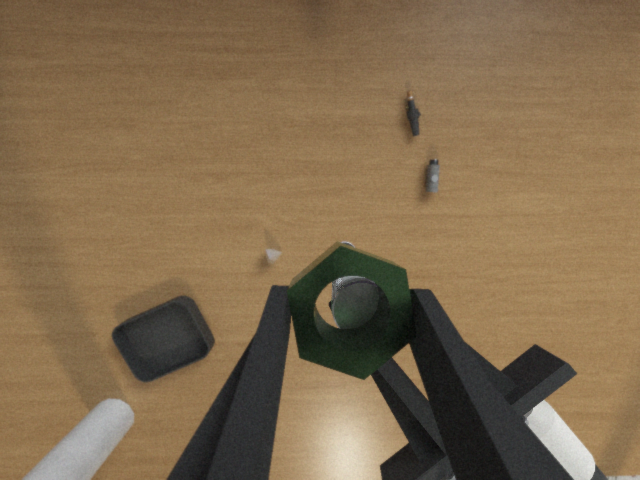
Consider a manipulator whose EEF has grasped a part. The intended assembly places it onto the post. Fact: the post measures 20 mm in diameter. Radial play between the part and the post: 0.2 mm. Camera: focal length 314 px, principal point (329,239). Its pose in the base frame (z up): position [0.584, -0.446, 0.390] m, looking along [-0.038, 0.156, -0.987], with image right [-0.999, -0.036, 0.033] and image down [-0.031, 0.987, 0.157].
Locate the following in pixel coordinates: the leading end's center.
(347,297)
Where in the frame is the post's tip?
(361,310)
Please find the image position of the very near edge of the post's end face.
(355,283)
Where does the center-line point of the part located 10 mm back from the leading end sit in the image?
(350,306)
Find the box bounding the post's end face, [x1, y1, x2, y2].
[333, 282, 390, 338]
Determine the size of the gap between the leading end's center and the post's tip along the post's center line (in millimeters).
0.9
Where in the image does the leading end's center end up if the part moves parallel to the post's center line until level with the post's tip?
(346,297)
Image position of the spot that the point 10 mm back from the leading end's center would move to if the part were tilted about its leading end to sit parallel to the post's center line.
(348,306)
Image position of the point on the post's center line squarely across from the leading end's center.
(362,311)
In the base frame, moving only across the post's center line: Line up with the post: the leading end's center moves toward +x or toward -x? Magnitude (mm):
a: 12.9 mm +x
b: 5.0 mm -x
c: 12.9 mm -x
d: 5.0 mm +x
b
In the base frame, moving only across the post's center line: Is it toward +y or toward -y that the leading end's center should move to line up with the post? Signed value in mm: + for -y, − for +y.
-4.1
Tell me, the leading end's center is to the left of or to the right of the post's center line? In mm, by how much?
3.6 mm left
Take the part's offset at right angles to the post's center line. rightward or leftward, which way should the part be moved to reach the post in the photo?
rightward
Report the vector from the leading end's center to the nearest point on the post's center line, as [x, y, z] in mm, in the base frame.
[-5.0, 4.1, 0.6]
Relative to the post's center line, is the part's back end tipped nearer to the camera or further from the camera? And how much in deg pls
1° further
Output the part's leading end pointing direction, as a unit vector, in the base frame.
[-0.01, 0.09, -1.00]
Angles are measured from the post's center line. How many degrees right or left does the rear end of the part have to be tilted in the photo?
2° left.
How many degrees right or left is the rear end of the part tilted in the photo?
2° right.
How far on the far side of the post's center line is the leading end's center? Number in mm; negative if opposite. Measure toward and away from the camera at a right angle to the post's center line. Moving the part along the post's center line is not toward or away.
-5.4
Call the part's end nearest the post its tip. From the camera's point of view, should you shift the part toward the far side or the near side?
The far side
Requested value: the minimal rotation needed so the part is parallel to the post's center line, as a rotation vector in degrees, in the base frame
[0, 2, 0]
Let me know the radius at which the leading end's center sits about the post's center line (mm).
6.5
